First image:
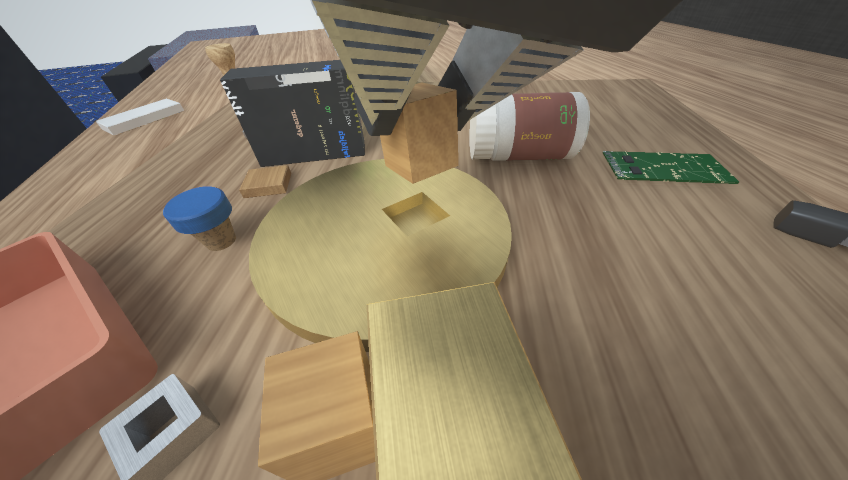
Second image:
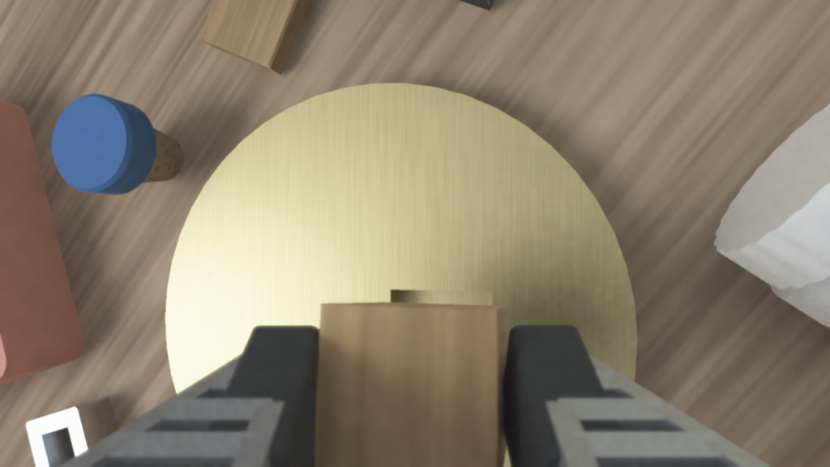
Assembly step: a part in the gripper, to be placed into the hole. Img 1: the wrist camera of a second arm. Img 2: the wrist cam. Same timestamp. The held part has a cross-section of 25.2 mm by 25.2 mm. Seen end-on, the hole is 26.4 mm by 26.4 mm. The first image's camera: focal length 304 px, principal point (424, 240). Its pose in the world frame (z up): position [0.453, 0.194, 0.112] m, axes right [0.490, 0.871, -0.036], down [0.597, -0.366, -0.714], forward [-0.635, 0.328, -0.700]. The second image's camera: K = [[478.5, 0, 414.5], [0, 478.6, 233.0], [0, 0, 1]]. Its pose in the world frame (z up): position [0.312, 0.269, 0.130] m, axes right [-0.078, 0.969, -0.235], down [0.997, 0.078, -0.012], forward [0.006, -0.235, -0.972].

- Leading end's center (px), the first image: (421, 166)
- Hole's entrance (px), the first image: (415, 212)
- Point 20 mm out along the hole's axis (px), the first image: (412, 180)
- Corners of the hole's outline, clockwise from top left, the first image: (381, 209), (422, 191), (450, 215), (407, 236)
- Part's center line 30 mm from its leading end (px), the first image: (413, 99)
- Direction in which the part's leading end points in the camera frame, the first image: [0.10, 0.78, 0.62]
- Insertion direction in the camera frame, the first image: [0.04, 0.71, 0.70]
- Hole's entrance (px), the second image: (440, 342)
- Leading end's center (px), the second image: (443, 367)
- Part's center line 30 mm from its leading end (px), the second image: (407, 397)
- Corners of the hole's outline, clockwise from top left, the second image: (390, 289), (492, 291), (492, 398), (390, 391)
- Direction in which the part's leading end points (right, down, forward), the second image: [0.22, 0.13, 0.97]
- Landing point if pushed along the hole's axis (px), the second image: (461, 341)
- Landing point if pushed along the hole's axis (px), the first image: (423, 208)
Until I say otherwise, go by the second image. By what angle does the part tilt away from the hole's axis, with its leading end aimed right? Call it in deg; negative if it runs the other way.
-1
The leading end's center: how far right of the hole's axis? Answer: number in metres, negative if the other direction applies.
+0.0054
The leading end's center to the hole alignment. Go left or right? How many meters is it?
Left, 0.0054 m
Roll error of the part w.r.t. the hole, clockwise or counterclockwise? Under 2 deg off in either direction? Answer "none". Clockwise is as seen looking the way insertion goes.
none
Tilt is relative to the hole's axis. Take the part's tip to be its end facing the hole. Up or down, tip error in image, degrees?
Down 7°
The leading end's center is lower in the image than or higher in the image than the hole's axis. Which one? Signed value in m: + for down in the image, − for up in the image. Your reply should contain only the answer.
-0.0006
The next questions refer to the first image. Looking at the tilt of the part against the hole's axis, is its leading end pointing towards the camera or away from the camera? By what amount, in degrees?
Towards, 6 deg
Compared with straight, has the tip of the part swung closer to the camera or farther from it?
closer
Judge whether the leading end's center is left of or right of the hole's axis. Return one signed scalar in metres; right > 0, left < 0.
+0.0043
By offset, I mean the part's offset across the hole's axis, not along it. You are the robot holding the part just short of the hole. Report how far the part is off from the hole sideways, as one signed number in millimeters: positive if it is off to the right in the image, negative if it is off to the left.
+4.3 mm
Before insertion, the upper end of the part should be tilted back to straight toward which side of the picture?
Right
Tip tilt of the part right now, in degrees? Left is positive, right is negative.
-3°
